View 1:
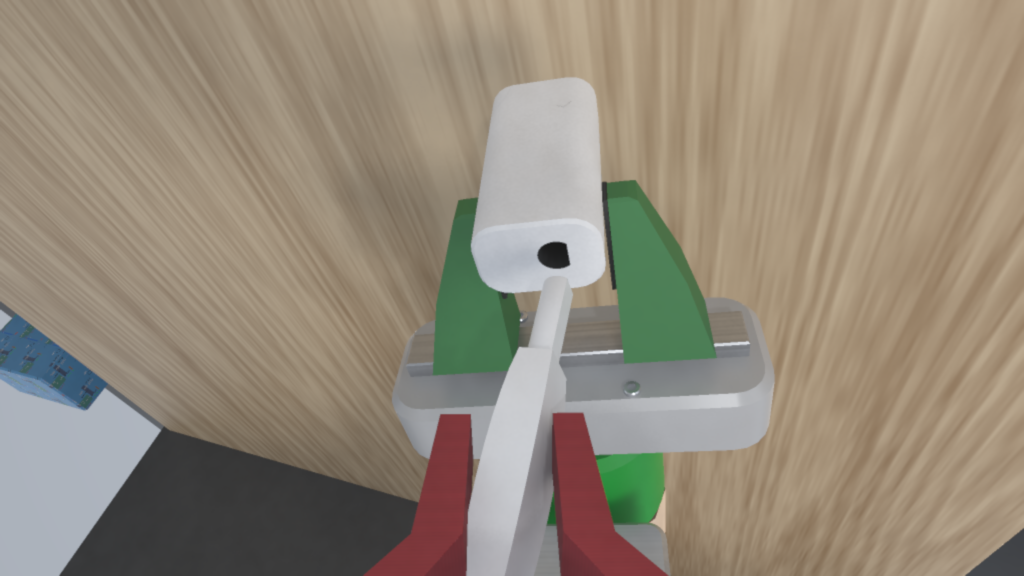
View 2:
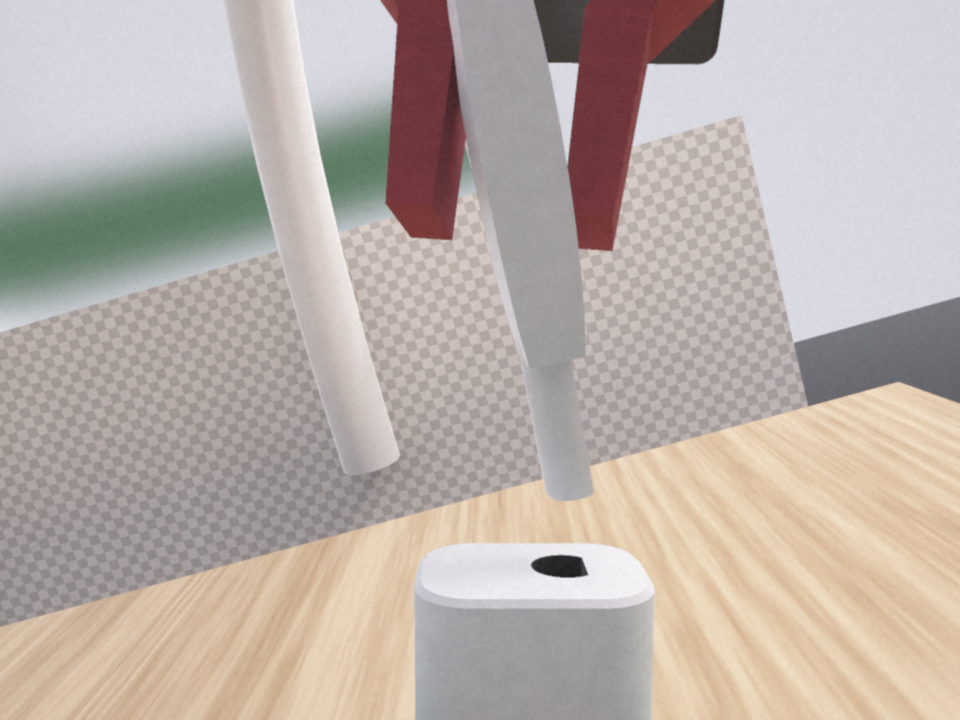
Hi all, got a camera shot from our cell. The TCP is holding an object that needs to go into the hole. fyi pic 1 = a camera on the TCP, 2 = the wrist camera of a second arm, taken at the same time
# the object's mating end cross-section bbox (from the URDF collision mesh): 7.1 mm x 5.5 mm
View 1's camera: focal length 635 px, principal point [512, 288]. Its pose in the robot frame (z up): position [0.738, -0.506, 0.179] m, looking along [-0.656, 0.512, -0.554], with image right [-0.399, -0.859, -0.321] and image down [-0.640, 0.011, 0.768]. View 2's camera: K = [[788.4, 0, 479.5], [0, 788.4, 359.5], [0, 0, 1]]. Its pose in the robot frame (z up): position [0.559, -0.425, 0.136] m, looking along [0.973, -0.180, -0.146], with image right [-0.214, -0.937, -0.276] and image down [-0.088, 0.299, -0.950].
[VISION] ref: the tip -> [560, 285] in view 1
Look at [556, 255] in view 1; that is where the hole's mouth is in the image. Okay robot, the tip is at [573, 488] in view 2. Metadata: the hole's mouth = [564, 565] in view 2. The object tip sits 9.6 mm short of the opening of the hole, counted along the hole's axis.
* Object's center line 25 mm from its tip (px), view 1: [535, 397]
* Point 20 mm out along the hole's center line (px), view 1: [554, 327]
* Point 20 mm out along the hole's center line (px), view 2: [565, 406]
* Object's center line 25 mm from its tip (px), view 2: [538, 292]
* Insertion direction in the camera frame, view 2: [0.00, 1.00, 0.09]
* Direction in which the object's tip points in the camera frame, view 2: [0.19, 0.95, 0.24]
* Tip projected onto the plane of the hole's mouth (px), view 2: [572, 563]
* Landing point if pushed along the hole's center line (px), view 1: [561, 252]
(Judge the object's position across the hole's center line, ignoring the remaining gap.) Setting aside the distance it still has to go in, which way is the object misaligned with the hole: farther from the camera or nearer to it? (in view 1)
Nearer
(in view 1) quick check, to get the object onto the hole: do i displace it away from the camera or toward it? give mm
away from the camera, 0.9 mm
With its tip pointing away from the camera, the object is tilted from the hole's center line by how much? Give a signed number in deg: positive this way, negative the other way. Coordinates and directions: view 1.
-11
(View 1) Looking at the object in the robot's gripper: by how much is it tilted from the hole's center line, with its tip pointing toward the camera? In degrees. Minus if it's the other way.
11
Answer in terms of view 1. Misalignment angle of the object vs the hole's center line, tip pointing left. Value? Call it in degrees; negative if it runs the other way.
-10
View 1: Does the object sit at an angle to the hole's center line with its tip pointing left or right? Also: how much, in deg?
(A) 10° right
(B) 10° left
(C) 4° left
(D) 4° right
A
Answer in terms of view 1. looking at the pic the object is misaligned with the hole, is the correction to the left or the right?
to the left
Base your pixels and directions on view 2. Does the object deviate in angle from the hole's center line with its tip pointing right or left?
Right
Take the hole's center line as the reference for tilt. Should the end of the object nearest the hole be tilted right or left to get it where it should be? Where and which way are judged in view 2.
left
